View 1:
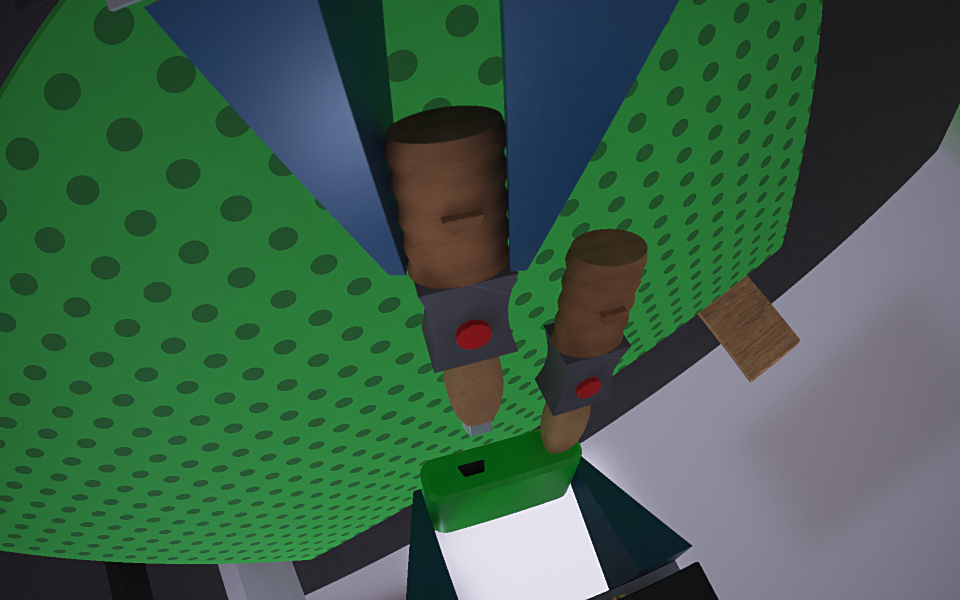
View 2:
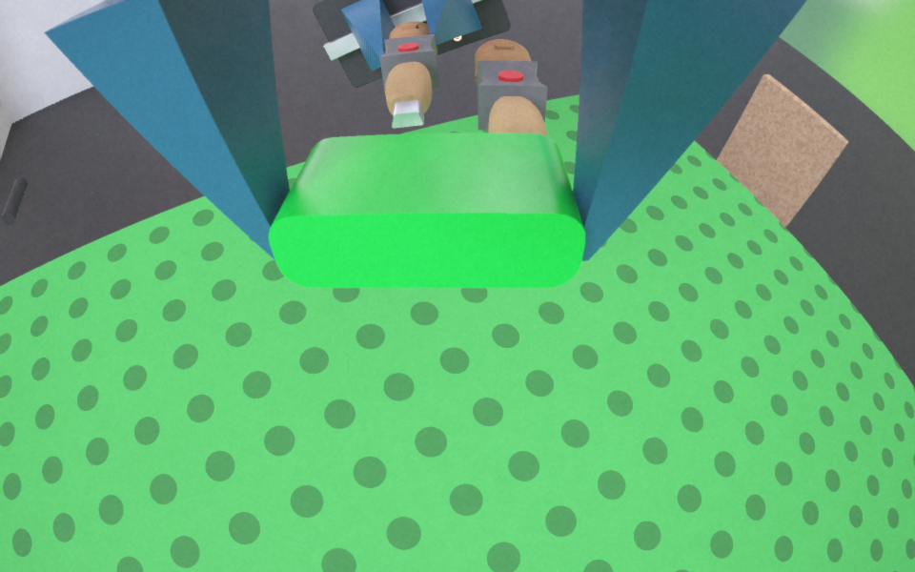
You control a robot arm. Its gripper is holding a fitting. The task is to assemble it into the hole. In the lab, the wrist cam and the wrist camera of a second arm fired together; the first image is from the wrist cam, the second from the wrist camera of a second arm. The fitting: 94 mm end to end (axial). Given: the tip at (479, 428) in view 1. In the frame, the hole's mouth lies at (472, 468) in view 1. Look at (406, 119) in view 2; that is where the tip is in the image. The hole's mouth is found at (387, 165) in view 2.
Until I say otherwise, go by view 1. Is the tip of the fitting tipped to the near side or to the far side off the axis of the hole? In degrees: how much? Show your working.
If it were straight, the fitting would be seen about 31° from end-on
It's seen about 30° from end-on
Its back end leans 31 - 30 = 1° to the near side, so its tip points to the far side
=> Far side, 1 degree
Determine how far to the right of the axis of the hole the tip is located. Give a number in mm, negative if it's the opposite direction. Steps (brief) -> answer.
Tip at (479, 428), hole at (472, 468)
Gap along the axis ≈ 25.1 mm
Pushed straight in, it lands at (477, 466)
Its miss has a component of 4.9 px right
Scale that way ≈ 3.02 px/mm
Offset = 4.9 / 3.02 = 1.6 mm
=> 1.6
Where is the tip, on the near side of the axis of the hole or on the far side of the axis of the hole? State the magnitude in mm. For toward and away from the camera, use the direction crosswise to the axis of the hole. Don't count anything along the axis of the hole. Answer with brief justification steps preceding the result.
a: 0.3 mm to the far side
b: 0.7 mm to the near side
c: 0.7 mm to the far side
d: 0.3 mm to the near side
View 1: tip at (479, 428), hole at (472, 468)
View 2: tip at (406, 119), hole at (387, 165)
Let g be the gap along the axis, d the offset away from view 1's camera, and s the offset to the right in view 1
s ≈ 1.6 mm
In view 1 it looks 11.9 mm out along the axis: 0.45 g + 0.89 d - 0.01 s = 11.9
In view 2 it looks 13.5 mm out along the axis: 0.52 g - 0.66 d + 0.55 s = 13.5
Solving: g = 25.1 mm, d = 0.7 mm
=> c
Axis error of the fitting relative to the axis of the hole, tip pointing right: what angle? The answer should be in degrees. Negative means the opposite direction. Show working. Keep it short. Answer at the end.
Tip at (479, 428)
50 mm back along its center line: (465, 311)
If it were straight, that would be at (484, 306)
The difference has a component of 19.0 px left
At about 4.67 px/mm, that's 19.0 / 4.67 = 4.1 mm
Its back end leans asin(4.1 / 50) = 5° that way, so its tip points right
=> 5
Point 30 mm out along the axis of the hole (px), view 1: (473, 421)
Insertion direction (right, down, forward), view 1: [-0.02, 0.72, 0.69]
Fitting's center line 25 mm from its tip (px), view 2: (408, 87)
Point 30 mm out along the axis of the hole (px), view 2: (402, 112)
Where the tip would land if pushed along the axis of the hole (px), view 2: (394, 165)
